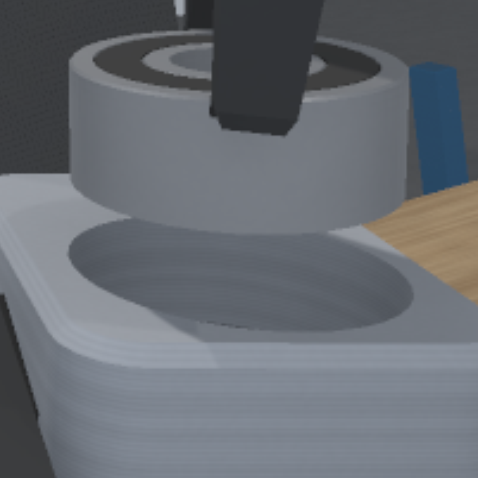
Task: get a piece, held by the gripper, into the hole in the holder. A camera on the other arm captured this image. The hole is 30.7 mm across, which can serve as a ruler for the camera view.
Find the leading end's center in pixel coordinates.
(231, 179)
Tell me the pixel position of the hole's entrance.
(234, 266)
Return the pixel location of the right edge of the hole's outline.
(412, 289)
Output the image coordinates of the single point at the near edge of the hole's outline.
(230, 326)
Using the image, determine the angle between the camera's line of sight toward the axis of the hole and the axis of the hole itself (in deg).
71 deg
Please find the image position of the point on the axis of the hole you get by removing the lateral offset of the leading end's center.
(239, 189)
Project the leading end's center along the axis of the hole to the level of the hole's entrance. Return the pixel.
(226, 254)
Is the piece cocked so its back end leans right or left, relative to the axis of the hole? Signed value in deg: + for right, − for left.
-3
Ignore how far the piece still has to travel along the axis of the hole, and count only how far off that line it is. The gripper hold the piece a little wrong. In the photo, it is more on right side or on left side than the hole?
Left side
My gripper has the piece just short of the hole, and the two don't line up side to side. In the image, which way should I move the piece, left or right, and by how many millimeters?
Right, 0.8 mm
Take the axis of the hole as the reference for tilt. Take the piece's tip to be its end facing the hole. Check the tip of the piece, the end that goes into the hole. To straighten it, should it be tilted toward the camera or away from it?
Toward the camera
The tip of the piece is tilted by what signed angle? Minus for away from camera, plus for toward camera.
-2°
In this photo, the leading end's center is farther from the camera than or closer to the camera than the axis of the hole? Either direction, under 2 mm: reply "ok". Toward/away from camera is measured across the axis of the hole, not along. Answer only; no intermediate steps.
Farther
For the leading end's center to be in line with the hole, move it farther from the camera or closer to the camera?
Closer
